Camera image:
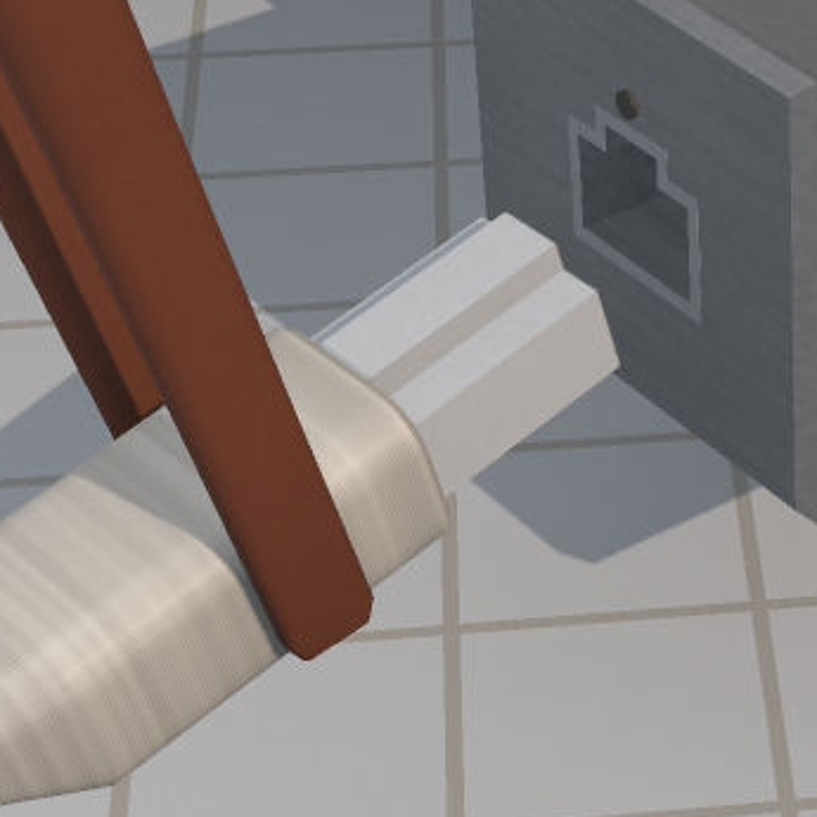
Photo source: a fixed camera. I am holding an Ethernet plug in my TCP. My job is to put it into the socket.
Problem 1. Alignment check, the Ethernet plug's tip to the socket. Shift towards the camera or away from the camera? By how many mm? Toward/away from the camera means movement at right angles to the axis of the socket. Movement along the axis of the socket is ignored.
4.0 mm away
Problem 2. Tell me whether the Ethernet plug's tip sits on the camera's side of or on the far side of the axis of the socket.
Camera's side
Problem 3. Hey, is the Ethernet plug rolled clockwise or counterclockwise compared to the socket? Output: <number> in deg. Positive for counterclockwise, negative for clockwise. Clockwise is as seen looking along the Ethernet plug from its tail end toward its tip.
-1
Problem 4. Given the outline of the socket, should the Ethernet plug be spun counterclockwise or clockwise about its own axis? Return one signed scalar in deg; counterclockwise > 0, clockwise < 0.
1
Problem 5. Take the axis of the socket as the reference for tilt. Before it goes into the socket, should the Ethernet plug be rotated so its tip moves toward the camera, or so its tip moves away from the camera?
It should be rotated so its tip moves away from the camera.
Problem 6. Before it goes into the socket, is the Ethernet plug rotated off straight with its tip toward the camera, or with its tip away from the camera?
It's rotated with its tip toward the camera.
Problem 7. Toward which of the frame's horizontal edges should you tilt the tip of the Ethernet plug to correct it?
Toward the bottom edge
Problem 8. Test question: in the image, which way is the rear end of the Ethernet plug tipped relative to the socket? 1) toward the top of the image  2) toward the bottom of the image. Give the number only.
2
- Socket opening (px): (634, 217)
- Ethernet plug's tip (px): (552, 289)
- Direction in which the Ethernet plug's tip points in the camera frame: [0.68, -0.56, 0.47]
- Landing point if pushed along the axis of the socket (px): (675, 240)
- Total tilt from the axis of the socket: 15 deg
